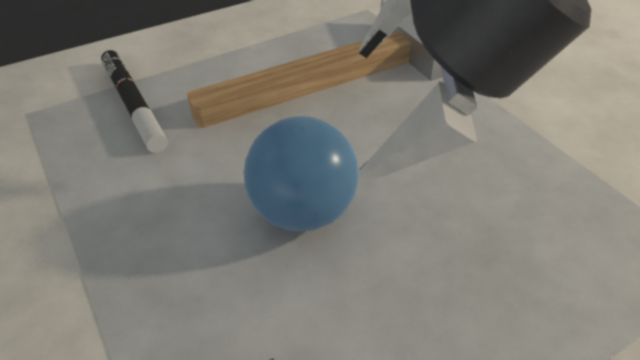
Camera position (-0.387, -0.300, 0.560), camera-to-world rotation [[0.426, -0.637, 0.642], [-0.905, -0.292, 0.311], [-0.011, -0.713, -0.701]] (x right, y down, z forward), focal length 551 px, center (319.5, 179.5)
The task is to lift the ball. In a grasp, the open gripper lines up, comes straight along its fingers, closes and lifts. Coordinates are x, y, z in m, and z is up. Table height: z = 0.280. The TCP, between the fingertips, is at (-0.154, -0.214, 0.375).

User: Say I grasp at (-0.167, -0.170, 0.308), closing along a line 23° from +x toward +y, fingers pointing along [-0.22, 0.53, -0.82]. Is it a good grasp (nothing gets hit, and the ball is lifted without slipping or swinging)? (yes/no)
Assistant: yes
